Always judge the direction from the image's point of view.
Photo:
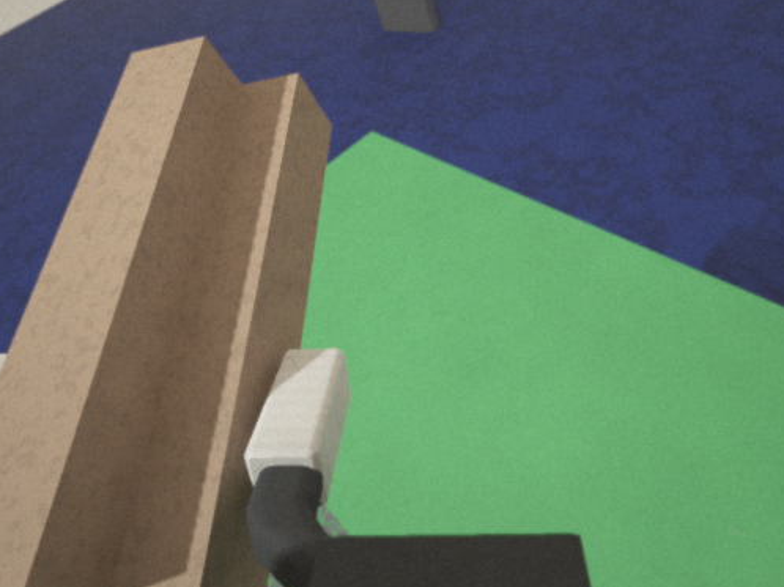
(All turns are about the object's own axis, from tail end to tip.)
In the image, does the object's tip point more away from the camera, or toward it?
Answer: Away
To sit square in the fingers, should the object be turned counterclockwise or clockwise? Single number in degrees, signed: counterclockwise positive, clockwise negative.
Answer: -13
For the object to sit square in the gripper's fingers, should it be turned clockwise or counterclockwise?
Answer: Clockwise
